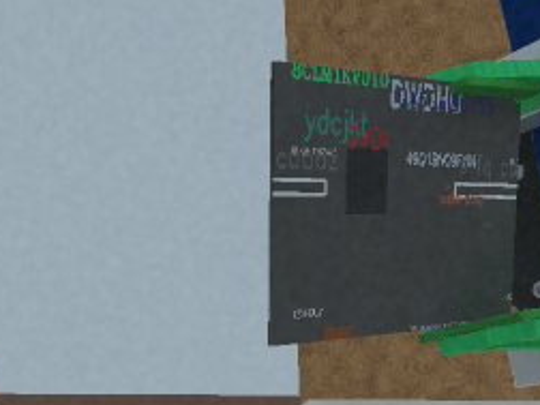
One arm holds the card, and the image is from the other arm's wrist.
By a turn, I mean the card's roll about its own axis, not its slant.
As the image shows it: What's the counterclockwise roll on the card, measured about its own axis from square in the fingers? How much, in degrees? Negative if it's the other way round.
-14
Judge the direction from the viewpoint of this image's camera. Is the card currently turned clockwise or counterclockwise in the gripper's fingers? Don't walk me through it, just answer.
Clockwise
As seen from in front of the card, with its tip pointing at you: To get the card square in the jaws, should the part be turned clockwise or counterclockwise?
Counterclockwise
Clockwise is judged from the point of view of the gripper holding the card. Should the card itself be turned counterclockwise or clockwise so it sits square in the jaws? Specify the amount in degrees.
14° clockwise
